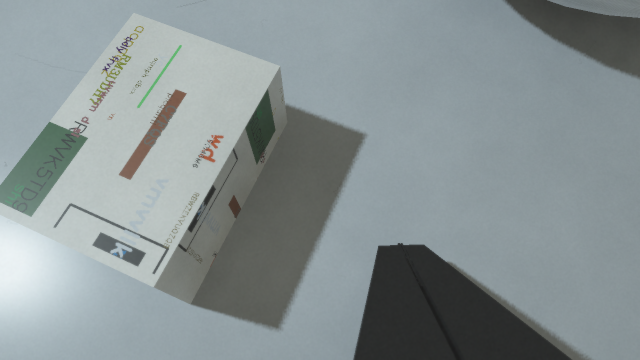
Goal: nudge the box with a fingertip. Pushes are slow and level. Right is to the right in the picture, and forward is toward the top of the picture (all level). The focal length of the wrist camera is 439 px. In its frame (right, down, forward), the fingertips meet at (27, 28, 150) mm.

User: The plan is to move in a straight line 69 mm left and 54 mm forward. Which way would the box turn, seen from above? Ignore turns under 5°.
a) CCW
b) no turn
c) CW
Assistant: a
